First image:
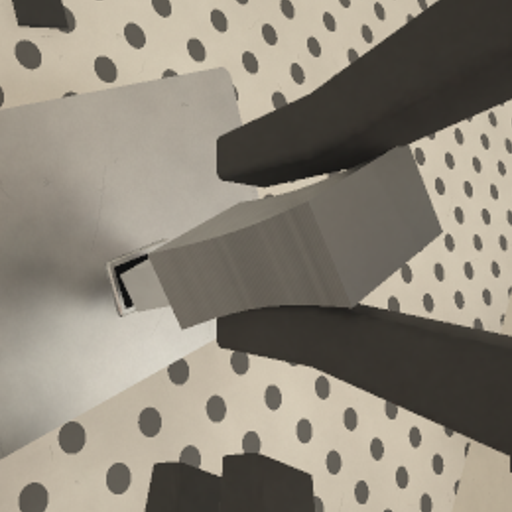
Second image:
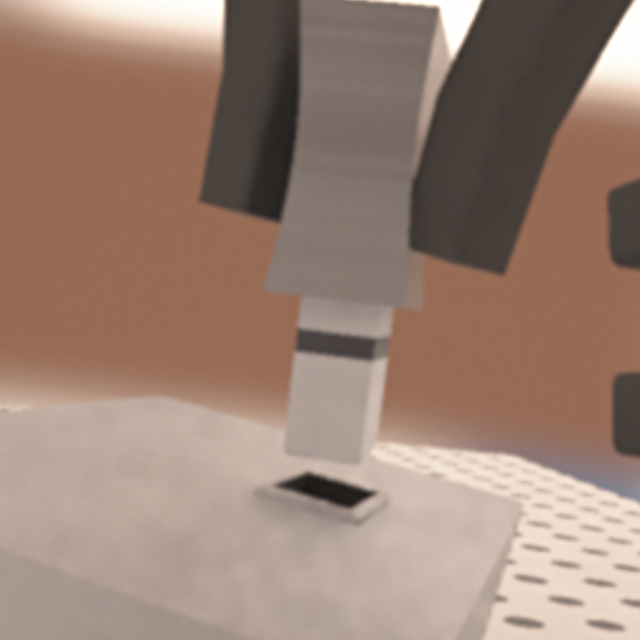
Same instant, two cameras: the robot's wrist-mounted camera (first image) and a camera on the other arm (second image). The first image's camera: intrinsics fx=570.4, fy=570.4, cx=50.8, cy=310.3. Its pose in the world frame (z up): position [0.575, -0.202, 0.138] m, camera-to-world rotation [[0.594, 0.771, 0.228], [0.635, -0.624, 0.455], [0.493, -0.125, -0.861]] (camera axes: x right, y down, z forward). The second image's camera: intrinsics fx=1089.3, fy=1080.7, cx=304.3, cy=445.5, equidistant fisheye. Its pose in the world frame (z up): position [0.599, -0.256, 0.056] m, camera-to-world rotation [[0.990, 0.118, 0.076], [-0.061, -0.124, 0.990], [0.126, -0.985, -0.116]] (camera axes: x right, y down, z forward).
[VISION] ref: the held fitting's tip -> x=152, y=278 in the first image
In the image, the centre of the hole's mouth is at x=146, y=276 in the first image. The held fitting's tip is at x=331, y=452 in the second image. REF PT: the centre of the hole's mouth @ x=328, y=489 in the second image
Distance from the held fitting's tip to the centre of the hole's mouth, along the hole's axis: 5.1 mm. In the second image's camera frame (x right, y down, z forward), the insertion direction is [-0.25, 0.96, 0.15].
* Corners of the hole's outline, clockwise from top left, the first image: x=113, y=267, x=167, y=245, x=177, y=285, x=125, y=309
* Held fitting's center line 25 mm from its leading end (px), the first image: x=237, y=256
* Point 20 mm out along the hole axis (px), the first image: x=213, y=271
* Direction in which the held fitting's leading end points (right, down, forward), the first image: [-0.48, 0.12, 0.87]
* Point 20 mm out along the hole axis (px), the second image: x=368, y=335
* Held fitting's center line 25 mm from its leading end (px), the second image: x=356, y=248
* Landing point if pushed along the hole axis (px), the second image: x=320, y=491
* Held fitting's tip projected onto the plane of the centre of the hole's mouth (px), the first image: x=137, y=280
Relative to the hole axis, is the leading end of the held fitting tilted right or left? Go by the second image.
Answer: Right
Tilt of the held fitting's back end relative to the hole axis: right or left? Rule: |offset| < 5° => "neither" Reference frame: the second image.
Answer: Left
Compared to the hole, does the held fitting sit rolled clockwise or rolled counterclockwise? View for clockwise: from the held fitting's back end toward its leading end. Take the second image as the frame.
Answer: Counterclockwise
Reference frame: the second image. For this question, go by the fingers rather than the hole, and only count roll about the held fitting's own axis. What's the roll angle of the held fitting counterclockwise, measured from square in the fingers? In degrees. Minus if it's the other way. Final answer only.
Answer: 26
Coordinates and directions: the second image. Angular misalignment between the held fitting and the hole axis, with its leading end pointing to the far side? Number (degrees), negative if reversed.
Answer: 0
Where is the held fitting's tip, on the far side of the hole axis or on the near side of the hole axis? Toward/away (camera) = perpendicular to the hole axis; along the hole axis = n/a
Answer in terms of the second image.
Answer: Near side
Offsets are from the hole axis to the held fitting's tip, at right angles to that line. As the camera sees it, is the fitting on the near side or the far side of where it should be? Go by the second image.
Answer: the near side
